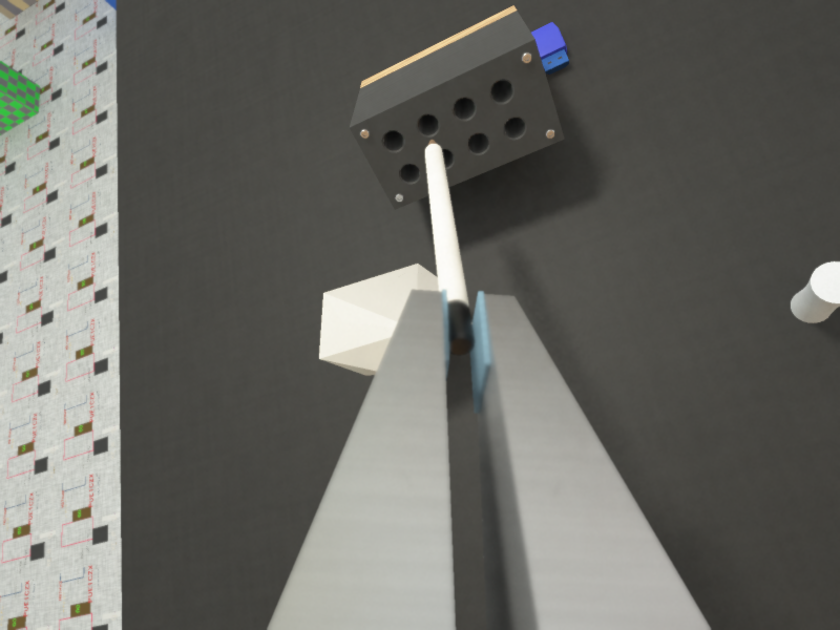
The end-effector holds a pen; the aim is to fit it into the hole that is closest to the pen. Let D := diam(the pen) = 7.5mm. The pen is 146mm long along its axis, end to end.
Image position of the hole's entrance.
(428, 125)
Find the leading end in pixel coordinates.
(431, 138)
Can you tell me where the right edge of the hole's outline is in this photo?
(438, 125)
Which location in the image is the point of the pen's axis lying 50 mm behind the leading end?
(437, 183)
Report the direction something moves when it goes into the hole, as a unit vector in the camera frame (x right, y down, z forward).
[0.00, -0.65, 0.76]
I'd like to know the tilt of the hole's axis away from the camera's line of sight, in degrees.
20.7°
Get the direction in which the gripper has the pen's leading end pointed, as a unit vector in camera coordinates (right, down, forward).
[-0.03, -0.61, 0.79]
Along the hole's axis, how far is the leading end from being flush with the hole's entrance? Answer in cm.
0.8 cm
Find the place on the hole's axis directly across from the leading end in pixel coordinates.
(428, 131)
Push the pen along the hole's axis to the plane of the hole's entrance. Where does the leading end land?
(431, 132)
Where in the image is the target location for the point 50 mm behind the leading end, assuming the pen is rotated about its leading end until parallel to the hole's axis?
(433, 189)
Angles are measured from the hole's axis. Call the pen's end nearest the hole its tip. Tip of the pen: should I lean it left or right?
Right.
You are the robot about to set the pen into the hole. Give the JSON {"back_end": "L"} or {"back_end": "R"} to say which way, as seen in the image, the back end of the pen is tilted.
{"back_end": "R"}
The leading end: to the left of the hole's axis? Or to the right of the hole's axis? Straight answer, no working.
Right
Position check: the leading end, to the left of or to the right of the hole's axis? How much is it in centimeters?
Right, 0.1 cm
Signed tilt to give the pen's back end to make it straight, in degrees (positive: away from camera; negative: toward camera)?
+2.5°
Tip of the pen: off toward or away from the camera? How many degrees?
Away, 2.5°
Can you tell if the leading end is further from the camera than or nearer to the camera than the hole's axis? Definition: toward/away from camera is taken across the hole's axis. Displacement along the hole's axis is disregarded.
Further
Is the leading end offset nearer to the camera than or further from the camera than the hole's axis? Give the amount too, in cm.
Further, 0.3 cm
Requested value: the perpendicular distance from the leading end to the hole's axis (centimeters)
0.4 cm
